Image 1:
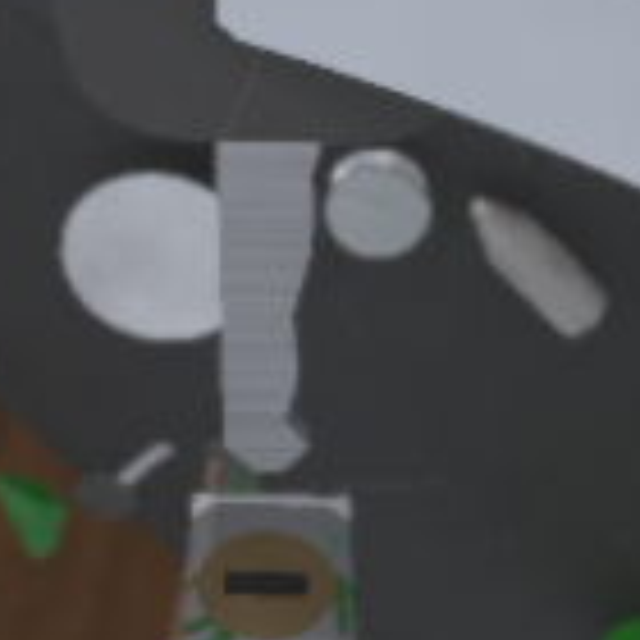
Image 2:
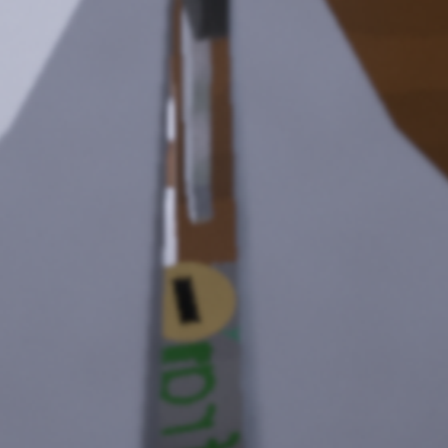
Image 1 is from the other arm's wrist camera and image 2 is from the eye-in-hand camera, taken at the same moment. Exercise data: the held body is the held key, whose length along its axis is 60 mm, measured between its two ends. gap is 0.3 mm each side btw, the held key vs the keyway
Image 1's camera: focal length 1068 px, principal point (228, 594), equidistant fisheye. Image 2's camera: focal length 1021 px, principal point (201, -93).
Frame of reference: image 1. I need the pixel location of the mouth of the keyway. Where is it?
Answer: (266, 583)
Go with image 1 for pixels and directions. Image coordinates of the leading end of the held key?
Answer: (268, 462)
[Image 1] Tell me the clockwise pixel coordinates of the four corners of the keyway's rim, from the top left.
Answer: (224, 571), (308, 573), (308, 597), (222, 594)
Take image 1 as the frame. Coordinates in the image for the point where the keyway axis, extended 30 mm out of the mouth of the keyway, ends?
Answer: (270, 341)
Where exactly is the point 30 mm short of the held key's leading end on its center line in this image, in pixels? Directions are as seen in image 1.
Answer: (273, 162)
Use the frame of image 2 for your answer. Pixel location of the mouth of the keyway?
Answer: (185, 300)
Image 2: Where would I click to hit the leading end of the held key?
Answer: (199, 216)
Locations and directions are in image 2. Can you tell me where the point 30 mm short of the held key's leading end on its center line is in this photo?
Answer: (196, 21)
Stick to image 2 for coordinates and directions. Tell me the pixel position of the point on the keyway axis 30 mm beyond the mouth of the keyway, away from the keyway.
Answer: (181, 123)
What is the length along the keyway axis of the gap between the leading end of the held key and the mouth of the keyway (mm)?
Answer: 14.6 mm
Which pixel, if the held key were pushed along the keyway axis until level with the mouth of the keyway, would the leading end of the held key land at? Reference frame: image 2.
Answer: (201, 297)
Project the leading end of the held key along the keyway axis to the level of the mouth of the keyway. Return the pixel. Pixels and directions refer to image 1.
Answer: (266, 566)
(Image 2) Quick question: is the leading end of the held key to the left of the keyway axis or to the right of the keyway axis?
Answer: Right
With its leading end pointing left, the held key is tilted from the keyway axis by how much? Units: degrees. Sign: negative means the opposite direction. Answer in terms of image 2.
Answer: 0
